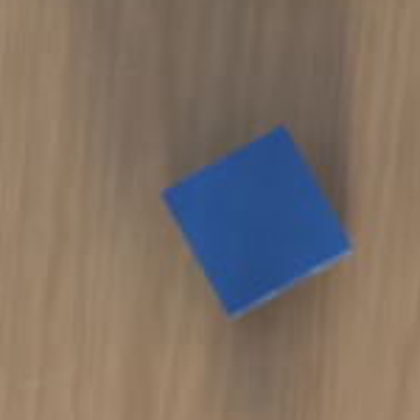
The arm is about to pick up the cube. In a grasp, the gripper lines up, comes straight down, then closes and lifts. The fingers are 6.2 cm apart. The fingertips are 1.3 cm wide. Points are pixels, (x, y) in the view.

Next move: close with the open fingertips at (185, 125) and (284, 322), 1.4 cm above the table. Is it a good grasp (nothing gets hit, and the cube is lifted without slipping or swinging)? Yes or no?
Yes
